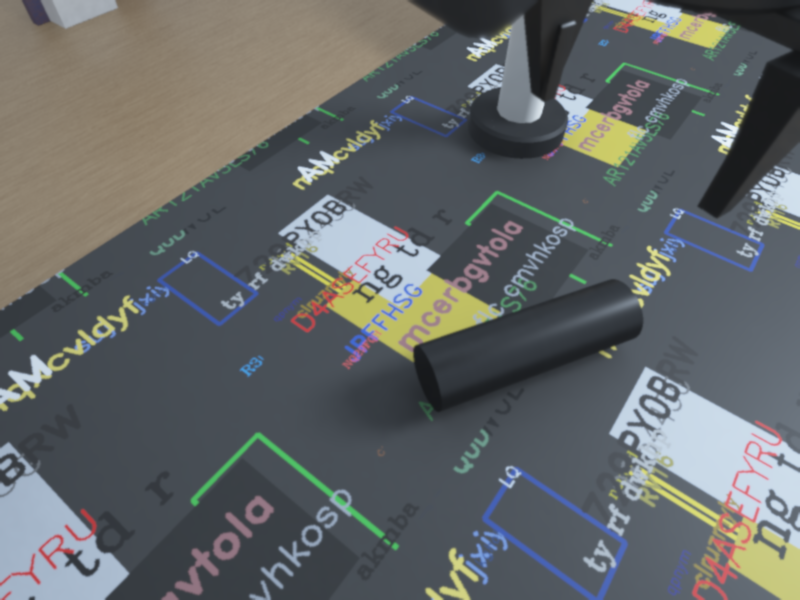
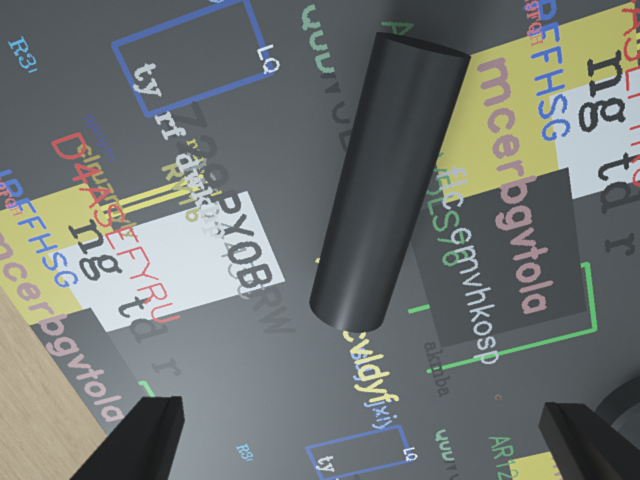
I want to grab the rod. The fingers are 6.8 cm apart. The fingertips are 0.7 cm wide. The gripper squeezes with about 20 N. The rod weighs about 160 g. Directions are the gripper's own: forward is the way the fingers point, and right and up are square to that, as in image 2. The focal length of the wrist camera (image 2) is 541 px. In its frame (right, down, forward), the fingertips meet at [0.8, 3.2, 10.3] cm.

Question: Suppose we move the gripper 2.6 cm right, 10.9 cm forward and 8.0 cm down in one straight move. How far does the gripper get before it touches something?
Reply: All the way

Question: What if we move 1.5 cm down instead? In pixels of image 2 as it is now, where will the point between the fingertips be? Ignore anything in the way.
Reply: [358, 465]
